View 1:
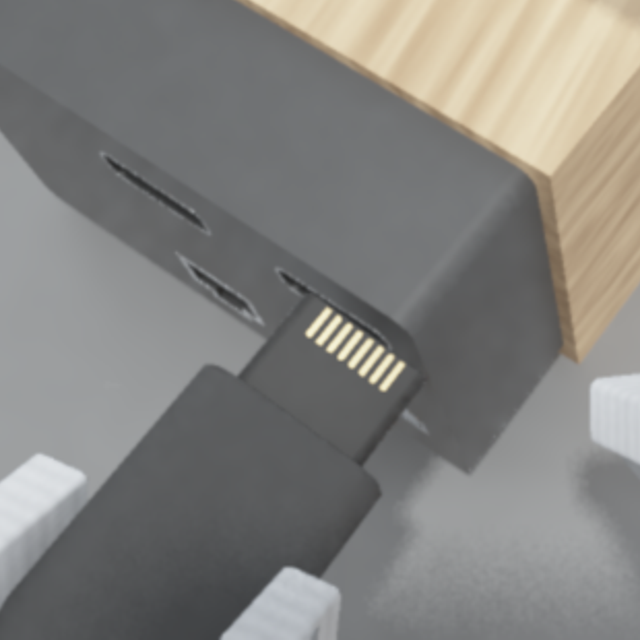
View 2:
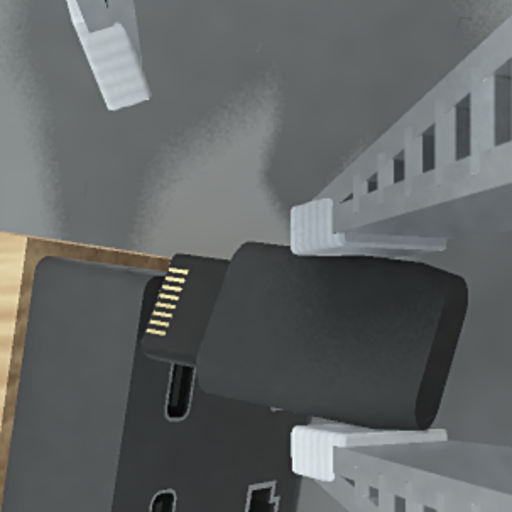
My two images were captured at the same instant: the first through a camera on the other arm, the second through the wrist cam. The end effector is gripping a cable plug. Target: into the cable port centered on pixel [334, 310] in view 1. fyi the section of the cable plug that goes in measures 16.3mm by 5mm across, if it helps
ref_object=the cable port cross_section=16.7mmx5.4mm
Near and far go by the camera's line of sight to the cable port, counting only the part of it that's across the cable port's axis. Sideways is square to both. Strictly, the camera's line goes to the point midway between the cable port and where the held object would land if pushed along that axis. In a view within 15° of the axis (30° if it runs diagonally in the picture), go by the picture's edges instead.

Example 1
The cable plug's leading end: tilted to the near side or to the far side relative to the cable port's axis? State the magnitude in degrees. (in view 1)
1 deg to the far side
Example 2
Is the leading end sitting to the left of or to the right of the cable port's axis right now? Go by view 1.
Right
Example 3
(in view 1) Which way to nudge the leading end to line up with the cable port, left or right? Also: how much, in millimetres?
5 mm left
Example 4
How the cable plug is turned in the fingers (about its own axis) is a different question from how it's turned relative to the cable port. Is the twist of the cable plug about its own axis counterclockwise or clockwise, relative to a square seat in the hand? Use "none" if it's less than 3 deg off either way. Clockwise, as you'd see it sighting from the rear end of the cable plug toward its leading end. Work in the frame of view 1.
Clockwise
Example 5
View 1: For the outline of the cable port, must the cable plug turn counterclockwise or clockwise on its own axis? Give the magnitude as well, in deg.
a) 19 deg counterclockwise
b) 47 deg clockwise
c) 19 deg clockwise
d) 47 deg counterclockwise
a
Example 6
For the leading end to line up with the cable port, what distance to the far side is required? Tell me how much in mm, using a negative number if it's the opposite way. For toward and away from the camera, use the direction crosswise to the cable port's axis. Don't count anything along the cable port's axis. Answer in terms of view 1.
+13
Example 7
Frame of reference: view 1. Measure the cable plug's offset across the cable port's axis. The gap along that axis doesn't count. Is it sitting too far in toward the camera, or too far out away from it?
Too far in toward the camera
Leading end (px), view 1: x=366, y=337
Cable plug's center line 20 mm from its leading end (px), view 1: x=245, y=491
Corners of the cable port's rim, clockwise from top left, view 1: x=275, y=266, x=384, y=337, x=392, y=355, x=286, y=285
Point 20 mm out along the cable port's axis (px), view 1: x=217, y=447
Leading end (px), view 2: x=165, y=305
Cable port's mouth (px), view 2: x=183, y=367
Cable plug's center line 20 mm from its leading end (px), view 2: x=275, y=324
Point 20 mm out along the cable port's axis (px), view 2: x=286, y=391
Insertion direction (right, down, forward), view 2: [-0.87, -0.18, 0.47]
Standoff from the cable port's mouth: 3 mm
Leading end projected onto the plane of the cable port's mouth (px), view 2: x=151, y=303
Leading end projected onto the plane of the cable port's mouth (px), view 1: x=382, y=318
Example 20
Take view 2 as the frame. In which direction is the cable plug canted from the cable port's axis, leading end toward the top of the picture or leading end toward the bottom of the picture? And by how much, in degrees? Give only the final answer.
1 deg down
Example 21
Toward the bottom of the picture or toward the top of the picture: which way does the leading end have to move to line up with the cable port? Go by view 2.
Down
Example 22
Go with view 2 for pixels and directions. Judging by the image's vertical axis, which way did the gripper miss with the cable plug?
Up
